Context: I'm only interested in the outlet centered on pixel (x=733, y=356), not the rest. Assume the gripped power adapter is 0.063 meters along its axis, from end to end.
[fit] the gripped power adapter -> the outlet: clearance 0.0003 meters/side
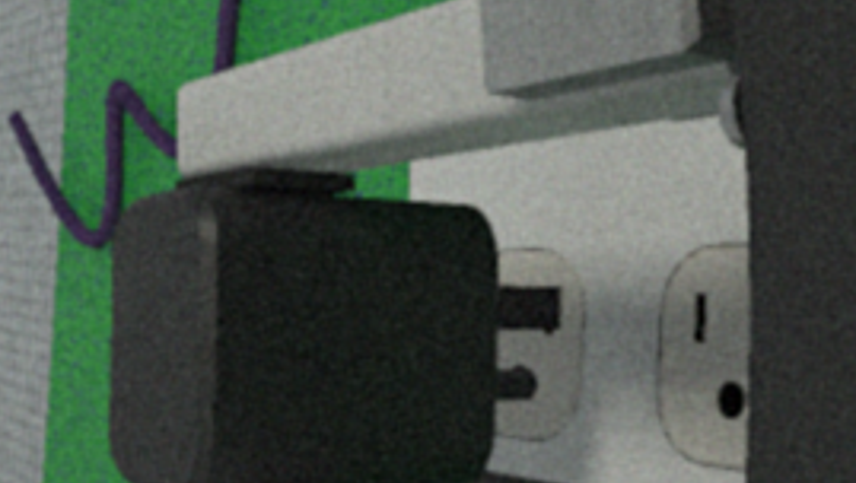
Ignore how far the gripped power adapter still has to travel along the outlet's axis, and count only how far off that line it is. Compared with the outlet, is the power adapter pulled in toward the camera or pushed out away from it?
Pushed out

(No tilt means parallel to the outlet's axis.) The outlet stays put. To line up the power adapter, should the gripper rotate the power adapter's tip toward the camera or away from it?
Rotate the tip 4.4° away from the camera.

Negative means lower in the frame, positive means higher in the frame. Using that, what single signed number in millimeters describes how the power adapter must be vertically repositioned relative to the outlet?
-1.9 mm

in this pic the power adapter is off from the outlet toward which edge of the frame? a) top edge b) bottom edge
a

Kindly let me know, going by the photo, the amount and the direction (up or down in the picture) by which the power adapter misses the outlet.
Up, 1.9 mm
